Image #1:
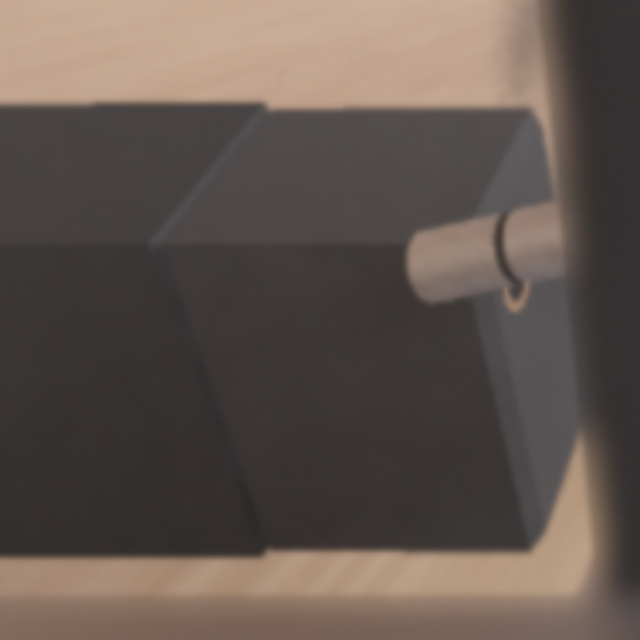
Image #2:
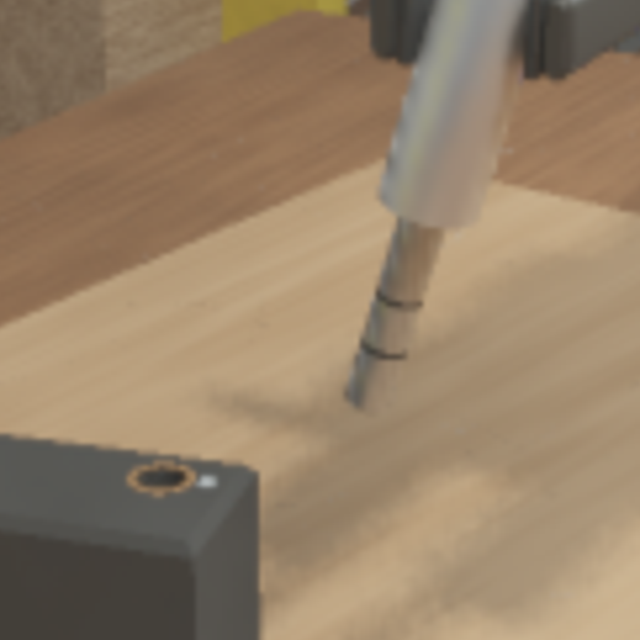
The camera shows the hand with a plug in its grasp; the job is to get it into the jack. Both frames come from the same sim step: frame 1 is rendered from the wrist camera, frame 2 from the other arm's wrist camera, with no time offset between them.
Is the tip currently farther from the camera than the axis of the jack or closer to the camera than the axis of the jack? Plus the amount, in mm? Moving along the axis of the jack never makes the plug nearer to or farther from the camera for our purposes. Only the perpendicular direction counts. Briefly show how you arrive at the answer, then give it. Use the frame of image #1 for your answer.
Image #1: tip at (419, 269), jack at (516, 270)
Image #2: tip at (365, 406), jack at (161, 478)
Let g be the gap along the axis, d the offset away from image #1's camera, and s the offset downward in image #1
s ≈ -0.2 mm
In image #1 it looks -8.2 mm out along the axis: 0.95 g + 0.32 d = -8.2
In image #2 it looks 27.5 mm across the axis (right is positive): -0.87 d - 0.49 s = 27.5
Solving: g = 2.0 mm, d = -31.5 mm
Answer: Closer, 31.5 mm
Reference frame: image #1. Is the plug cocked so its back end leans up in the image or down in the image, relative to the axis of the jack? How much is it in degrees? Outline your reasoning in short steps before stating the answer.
Tip at (419, 269)
10 mm back along its center line: (523, 246)
If it were straight, that would be at (532, 268)
The difference has a component of 22.5 px up in the image
At about 11.65 px/mm, that's 22.5 / 11.65 = 1.9 mm
Its back end leans asin(1.9 / 10) = 11° that way, so its tip points down in the image
Answer: Up, 11 degrees
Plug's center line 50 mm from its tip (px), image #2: (473, 58)
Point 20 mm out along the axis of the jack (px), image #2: (156, 337)
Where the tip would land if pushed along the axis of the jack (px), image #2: (364, 419)
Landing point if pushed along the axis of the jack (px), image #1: (396, 269)
